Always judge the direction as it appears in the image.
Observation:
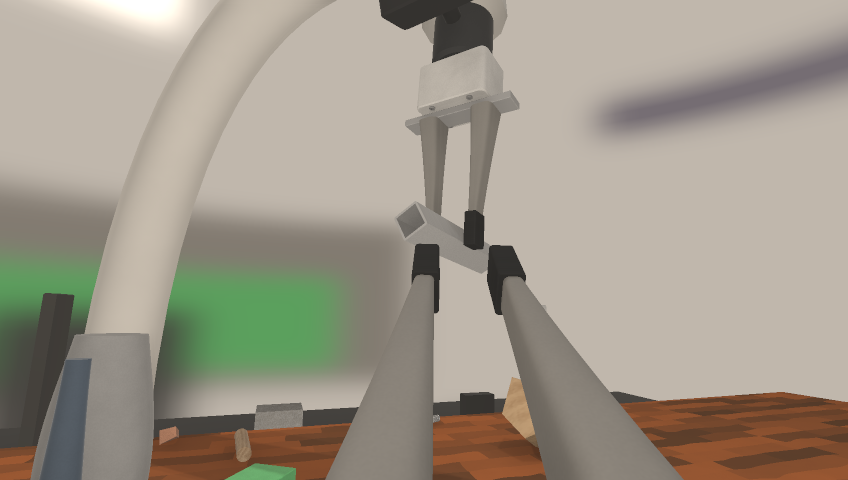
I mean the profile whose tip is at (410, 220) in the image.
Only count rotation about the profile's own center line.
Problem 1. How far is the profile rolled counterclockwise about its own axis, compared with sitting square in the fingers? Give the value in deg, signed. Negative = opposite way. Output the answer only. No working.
31
